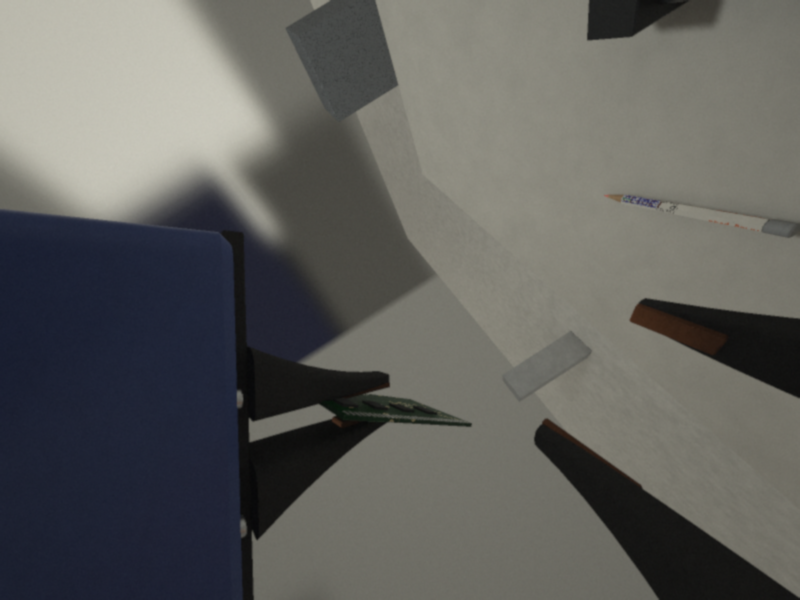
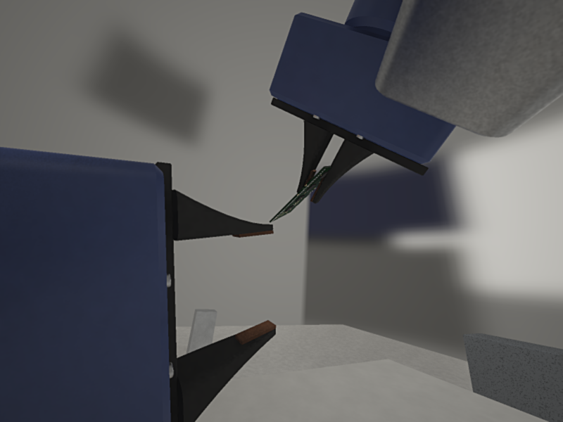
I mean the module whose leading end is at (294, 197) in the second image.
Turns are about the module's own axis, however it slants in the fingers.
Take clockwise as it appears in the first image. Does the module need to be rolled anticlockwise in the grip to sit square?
yes
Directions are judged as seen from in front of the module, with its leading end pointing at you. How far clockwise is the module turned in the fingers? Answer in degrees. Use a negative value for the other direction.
18.5
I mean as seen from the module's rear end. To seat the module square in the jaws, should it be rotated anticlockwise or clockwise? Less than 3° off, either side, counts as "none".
clockwise
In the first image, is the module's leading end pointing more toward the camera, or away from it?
toward
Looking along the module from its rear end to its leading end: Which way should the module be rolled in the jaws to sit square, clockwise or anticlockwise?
clockwise
